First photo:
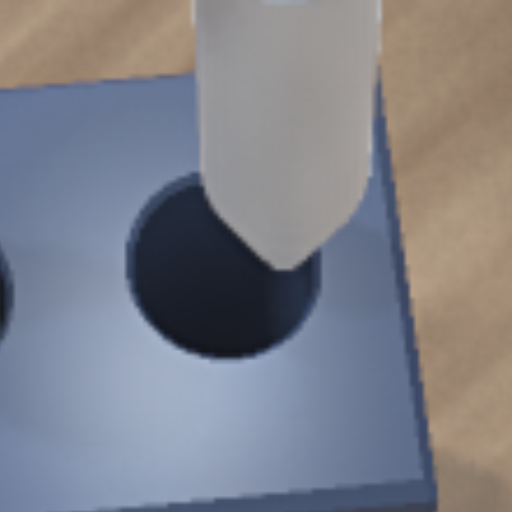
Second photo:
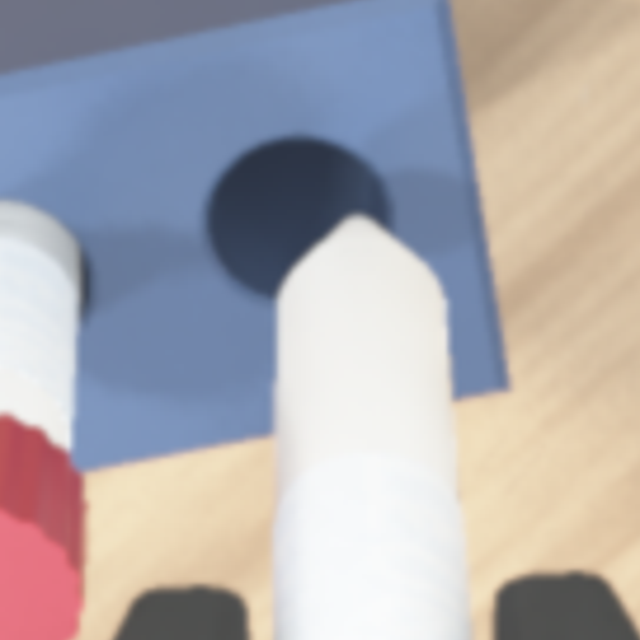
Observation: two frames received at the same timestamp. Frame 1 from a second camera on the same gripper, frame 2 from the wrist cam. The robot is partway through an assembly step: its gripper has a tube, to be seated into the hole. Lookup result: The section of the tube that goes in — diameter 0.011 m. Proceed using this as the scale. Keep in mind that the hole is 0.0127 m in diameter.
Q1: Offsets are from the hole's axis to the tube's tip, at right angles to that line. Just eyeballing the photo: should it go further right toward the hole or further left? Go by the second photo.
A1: It should go further left.
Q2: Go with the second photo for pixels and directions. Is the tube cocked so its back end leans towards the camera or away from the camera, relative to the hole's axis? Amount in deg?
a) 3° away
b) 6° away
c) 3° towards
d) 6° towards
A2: a
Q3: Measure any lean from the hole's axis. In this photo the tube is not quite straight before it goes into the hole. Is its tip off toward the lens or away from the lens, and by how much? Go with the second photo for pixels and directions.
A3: Toward the lens, 3°
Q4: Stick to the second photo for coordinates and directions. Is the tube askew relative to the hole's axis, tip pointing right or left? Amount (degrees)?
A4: 3° right
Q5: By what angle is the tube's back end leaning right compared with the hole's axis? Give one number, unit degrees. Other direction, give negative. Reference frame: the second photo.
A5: -3
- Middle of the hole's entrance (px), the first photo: (223, 265)
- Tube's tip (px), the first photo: (283, 250)
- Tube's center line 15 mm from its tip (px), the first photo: (285, 112)
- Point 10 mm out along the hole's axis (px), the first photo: (229, 170)
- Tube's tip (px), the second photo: (358, 234)
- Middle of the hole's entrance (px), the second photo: (298, 225)
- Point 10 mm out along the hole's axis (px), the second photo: (305, 295)
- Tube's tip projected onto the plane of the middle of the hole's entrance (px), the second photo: (356, 221)
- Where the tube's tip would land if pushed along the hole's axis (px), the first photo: (282, 268)
